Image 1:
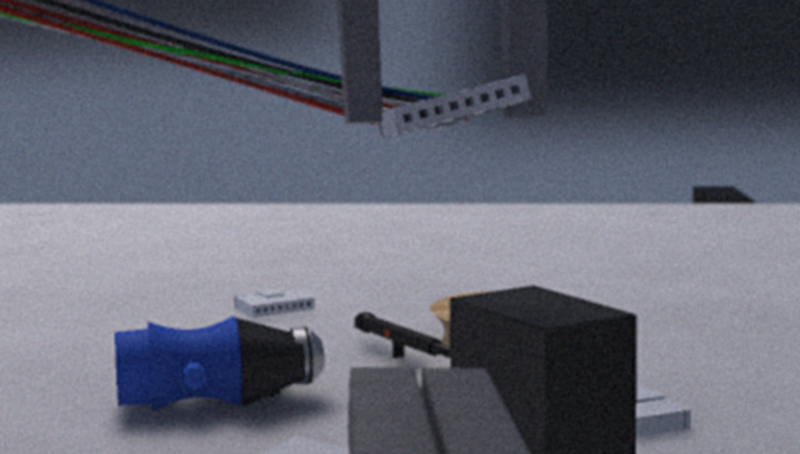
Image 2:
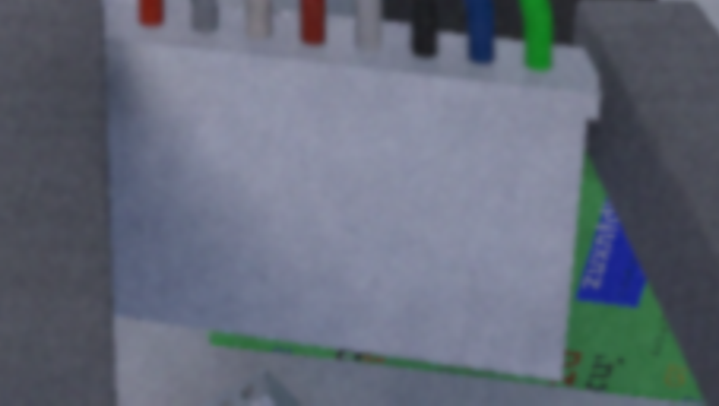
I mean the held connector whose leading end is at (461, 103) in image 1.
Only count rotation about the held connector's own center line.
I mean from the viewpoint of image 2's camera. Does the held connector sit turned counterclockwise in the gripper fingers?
No
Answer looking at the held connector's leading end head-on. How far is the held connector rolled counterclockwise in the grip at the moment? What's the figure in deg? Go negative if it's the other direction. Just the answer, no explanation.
12
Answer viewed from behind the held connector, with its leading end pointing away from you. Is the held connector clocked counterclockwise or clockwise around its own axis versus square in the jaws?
Clockwise
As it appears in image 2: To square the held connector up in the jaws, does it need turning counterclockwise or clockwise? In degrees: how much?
Counterclockwise, 12°
